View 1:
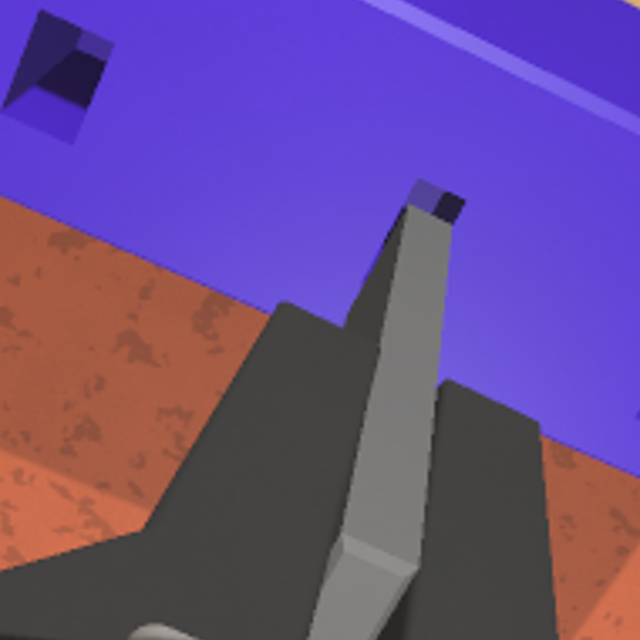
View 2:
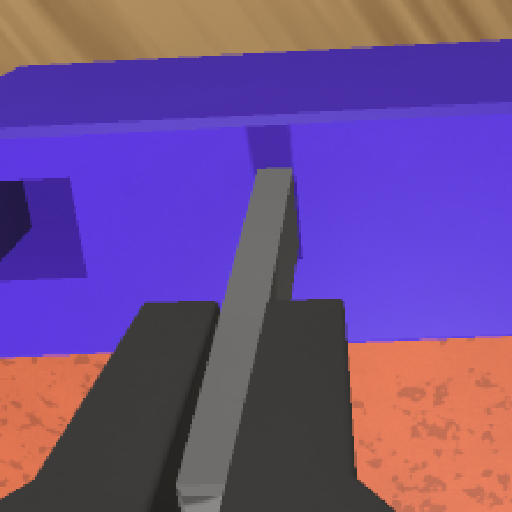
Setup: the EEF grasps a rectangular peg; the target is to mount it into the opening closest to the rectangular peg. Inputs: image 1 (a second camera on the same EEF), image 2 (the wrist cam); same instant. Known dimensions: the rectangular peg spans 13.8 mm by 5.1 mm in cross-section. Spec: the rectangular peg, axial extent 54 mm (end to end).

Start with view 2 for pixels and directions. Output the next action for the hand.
Tilt the rectangular peg's rear end 3 degrees left and 7 degrees towards the camera, pivoting on its tip. Shift the rectangular peg 0.8 mm right and 2.6 mm away from the camera. Then guide it straight in.
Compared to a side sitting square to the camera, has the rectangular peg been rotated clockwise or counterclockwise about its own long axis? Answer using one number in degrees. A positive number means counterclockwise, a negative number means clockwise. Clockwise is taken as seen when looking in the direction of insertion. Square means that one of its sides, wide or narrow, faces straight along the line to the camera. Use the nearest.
14
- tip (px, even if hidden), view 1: (400, 266)
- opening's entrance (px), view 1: (413, 242)
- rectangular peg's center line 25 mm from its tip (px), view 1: (375, 391)
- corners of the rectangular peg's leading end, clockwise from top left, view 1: (411, 208), (444, 225), (389, 323), (356, 307)
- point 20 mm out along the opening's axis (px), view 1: (384, 357)
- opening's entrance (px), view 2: (280, 218)
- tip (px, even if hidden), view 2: (279, 205)
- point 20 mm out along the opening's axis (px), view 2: (262, 288)
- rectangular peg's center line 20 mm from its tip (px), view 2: (262, 293)
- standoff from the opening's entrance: 1.0 mm
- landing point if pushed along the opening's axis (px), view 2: (280, 202)
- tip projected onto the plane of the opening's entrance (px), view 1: (401, 261)
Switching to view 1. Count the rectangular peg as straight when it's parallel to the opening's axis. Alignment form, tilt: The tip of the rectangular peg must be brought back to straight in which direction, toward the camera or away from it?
The tip must be brought back 8° toward the camera.
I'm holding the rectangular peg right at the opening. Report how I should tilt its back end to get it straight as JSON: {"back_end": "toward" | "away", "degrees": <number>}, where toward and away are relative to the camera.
{"back_end": "away", "degrees": 8}
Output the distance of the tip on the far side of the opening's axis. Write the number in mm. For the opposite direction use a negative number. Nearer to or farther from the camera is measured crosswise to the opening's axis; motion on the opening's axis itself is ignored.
2.6
